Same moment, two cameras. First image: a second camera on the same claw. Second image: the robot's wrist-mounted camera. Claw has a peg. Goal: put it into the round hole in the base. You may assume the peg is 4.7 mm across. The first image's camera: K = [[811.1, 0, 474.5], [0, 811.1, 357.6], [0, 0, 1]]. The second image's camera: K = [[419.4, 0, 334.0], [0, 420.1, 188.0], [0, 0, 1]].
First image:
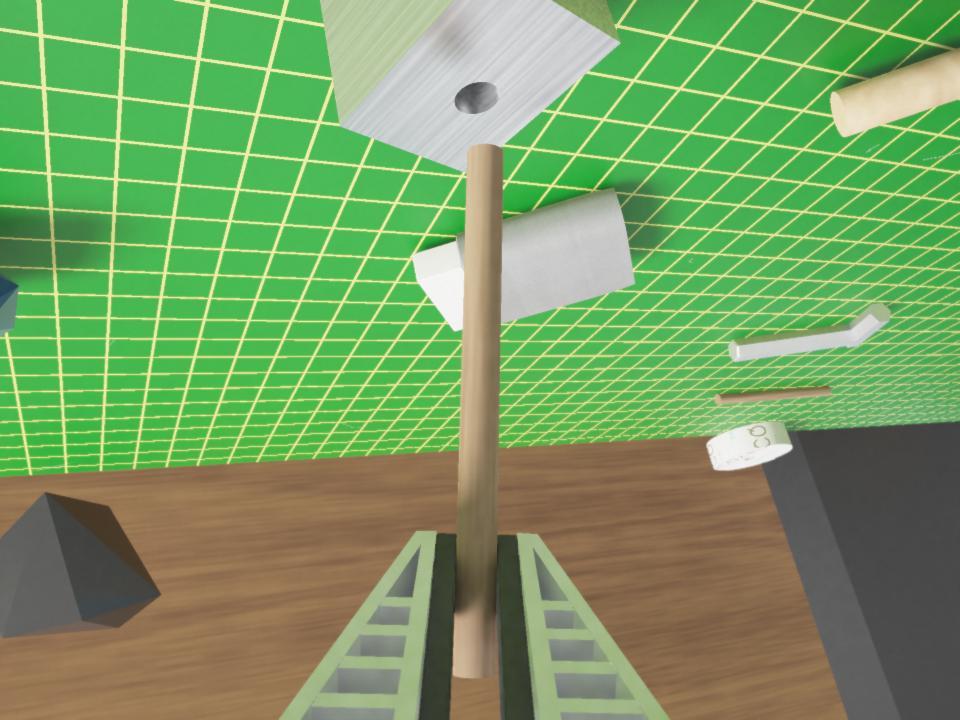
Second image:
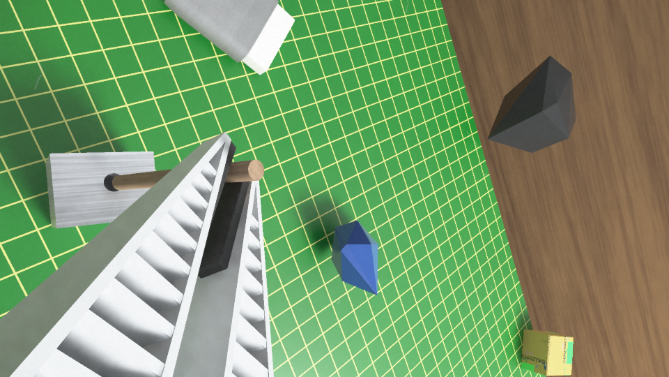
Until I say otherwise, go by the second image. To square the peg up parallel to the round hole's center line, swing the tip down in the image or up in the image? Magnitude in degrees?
0.3° down

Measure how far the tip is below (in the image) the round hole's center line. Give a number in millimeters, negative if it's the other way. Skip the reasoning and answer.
1

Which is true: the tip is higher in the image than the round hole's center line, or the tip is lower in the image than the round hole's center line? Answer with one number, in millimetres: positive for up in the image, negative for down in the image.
-1
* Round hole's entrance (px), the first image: (476, 98)
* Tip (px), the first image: (485, 152)
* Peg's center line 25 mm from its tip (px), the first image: (481, 340)
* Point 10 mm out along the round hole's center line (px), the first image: (491, 158)
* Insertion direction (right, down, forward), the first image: [-0.19, -0.90, 0.38]
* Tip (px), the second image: (119, 182)
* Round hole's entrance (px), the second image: (114, 182)
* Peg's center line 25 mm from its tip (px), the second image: (162, 178)
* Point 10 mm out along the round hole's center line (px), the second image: (119, 180)
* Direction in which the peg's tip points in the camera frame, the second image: [-0.79, 0.04, 0.61]
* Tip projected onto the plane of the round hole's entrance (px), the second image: (114, 184)
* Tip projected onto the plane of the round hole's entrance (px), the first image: (472, 97)

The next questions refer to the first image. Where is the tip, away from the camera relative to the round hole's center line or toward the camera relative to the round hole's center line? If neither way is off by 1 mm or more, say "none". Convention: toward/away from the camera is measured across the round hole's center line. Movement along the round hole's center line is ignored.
none

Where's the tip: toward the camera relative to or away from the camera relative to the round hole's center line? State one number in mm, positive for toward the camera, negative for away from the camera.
0

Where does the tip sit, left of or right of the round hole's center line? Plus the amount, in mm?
1 mm left
